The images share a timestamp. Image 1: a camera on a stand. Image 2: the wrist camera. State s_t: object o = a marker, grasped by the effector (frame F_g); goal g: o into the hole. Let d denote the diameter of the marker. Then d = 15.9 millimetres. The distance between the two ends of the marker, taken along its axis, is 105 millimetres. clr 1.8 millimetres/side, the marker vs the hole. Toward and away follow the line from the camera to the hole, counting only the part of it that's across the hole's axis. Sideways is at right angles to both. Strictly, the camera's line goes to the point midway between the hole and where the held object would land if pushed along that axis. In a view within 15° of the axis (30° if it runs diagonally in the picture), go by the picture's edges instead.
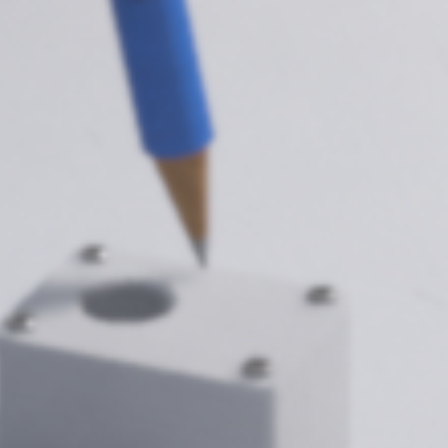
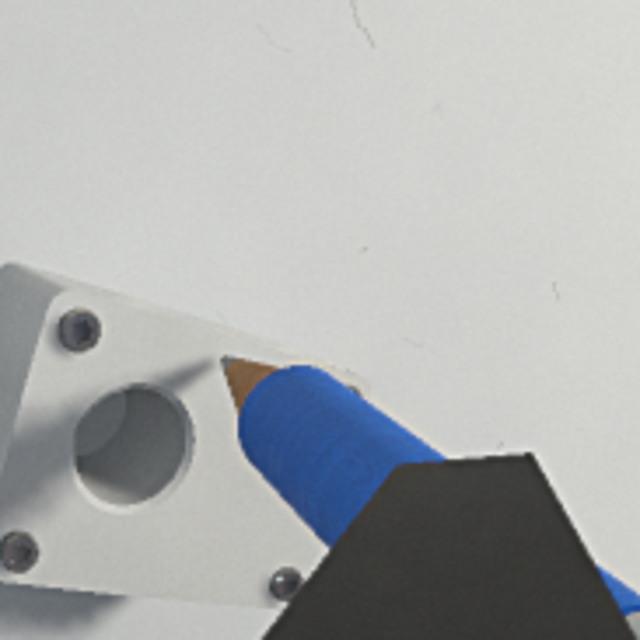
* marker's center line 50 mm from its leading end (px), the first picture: (159, 55)
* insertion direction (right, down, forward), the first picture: [0.03, 0.94, 0.34]
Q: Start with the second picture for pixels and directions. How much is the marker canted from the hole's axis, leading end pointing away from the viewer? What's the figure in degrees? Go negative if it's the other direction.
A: 6
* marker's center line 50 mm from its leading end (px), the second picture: (359, 480)
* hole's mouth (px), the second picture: (134, 449)
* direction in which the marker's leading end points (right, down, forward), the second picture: [-0.53, -0.35, 0.77]
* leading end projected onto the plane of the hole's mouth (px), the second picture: (220, 358)
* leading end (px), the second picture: (225, 360)
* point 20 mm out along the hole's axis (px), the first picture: (124, 213)
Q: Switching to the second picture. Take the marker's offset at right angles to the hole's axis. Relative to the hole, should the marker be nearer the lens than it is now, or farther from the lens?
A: Nearer
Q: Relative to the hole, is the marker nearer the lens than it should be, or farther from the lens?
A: Farther
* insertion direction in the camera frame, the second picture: [-0.67, -0.29, 0.68]
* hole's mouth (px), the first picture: (126, 300)
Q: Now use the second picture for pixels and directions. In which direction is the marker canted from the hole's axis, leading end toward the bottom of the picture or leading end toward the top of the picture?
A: up
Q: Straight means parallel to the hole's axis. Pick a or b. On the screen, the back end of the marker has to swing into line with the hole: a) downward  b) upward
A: b
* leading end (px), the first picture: (204, 266)
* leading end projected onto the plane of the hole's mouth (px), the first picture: (204, 274)
